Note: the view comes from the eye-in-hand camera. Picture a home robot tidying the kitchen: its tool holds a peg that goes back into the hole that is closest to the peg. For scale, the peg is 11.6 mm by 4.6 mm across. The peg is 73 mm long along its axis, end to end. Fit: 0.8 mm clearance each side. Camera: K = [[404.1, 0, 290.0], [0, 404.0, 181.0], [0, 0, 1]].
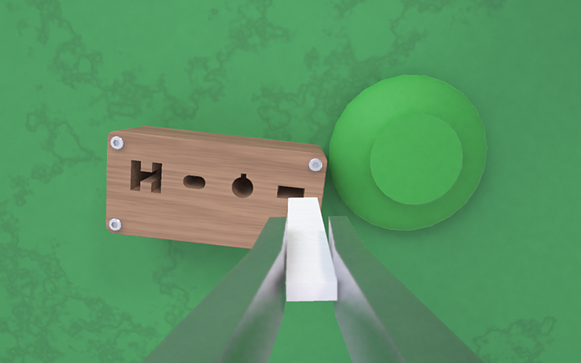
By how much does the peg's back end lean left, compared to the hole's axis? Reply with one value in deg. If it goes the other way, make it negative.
-1
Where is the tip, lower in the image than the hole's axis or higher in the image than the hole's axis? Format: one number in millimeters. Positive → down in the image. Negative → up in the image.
-4
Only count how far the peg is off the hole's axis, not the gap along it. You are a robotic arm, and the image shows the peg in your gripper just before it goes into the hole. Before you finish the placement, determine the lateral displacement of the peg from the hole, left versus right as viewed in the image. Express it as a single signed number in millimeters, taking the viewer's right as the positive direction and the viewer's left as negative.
+6 mm
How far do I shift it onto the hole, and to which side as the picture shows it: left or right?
6 mm to the left
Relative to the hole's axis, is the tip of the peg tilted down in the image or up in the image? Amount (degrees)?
Up, 2°
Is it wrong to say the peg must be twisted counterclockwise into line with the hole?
Yes
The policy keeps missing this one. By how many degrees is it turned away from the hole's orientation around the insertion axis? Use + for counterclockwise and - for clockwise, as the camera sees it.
8°
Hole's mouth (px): [290, 193]
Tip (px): [302, 203]
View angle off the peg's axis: 16°
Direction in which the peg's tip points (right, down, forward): [0.00, -0.22, 0.97]
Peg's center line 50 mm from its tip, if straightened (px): [303, 247]
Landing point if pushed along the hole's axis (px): [302, 185]
